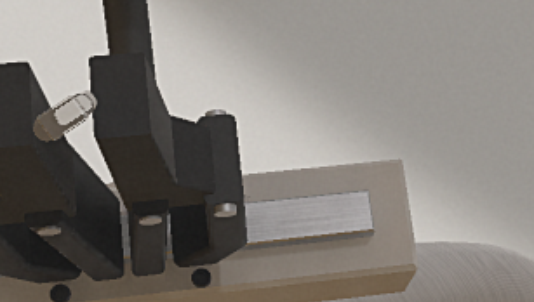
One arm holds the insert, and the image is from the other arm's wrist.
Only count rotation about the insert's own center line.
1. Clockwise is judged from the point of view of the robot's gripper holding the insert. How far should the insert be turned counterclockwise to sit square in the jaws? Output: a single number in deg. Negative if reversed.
29
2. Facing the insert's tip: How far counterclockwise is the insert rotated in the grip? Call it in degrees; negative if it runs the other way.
29
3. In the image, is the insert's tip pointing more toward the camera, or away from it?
Toward
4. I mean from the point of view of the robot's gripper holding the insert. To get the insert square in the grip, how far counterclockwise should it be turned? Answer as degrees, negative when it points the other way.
29
